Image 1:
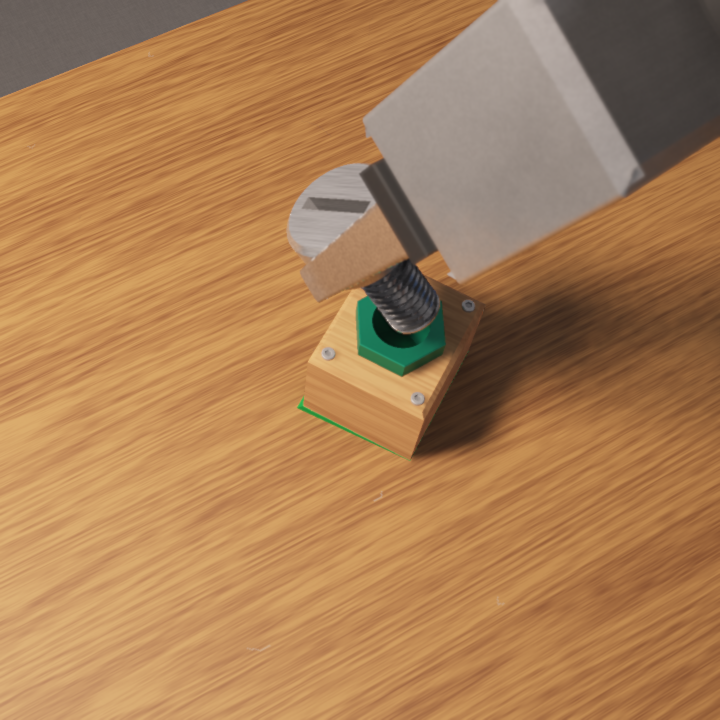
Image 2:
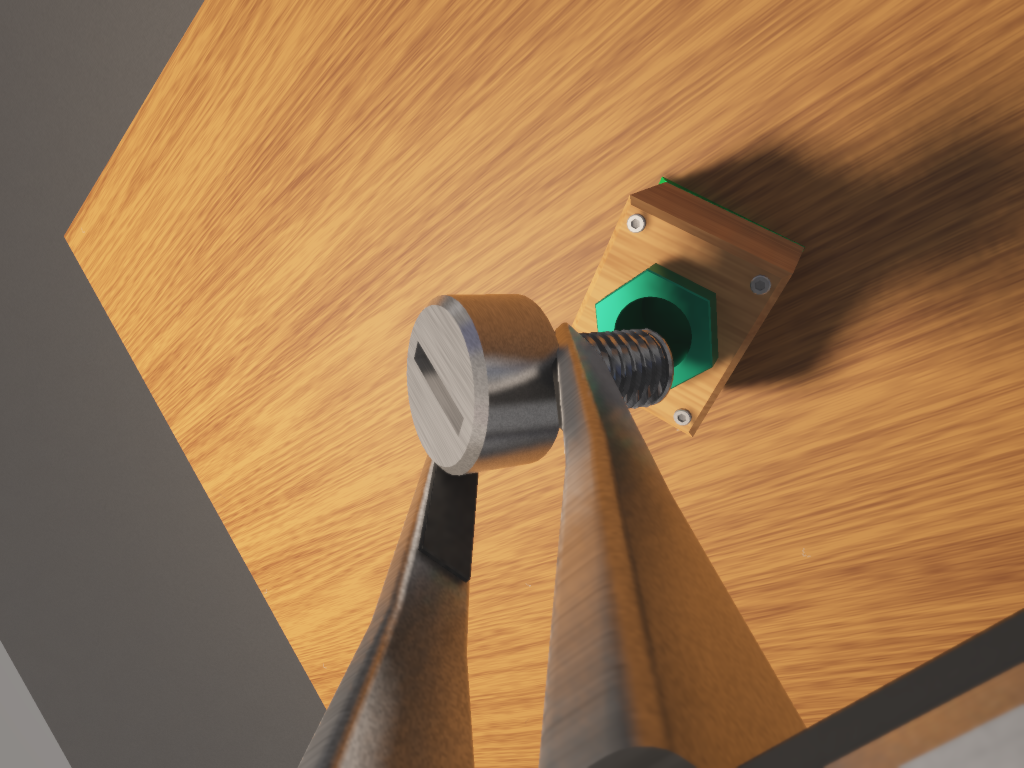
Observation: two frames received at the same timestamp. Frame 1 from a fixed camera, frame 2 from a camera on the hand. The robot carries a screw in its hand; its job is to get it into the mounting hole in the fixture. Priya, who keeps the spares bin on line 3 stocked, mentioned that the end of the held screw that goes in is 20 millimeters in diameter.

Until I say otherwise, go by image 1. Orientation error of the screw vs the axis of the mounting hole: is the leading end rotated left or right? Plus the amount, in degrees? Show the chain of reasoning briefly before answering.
Leading end at (415, 311)
50 mm back along its center line: (348, 222)
If it were straight, that would be at (436, 234)
The difference has a component of 89.9 px left
At about 3.18 px/mm, that's 89.9 / 3.18 = 28.3 mm
Its tail end leans asin(28.3 / 50) = 34° that way, so its leading end points right
Answer: 34 degrees right
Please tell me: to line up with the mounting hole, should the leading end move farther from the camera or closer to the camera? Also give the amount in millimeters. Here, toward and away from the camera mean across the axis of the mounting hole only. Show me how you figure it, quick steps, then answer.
Image 1: leading end at (415, 311), mounting hole at (401, 322)
Image 2: leading end at (648, 367), mounting hole at (651, 335)
Let g be the gap along the axis, d the offset away from image 1's camera, and s the offset to the right in image 1
s ≈ 4.0 mm
In image 1 it looks 4.7 mm out along the axis: 0.49 g + 0.87 d - 0.01 s = 4.7
In image 2 it looks 6.5 mm out along the axis: 0.38 g - 0.82 d - 0.44 s = 6.5
Solving: g = 15.1 mm, d = -3.1 mm
Answer: 3.1 mm farther
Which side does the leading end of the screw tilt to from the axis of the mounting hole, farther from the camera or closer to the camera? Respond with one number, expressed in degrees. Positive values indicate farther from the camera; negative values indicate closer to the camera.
-3
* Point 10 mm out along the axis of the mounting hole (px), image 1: (404, 308)
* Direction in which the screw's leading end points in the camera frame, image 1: [0.47, 0.54, 0.70]
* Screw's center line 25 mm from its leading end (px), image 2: (567, 374)
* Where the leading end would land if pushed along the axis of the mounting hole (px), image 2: (663, 349)
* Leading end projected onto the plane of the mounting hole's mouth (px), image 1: (410, 331)
